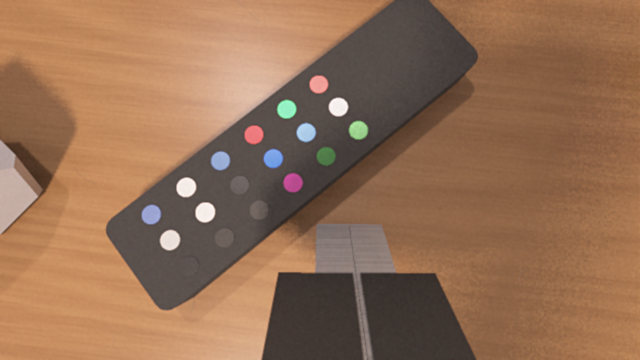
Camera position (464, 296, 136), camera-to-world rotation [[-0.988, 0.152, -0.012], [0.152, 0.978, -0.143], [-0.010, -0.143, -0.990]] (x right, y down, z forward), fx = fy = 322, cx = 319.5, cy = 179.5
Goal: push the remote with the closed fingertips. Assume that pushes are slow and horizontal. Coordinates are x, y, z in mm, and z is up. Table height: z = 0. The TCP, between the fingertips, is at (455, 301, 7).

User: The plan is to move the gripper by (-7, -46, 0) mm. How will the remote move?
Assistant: It slides, and turns counterclockwise by about 15° (seen from above).

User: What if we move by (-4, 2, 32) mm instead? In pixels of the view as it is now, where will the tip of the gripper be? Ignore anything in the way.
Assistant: (372, 243)
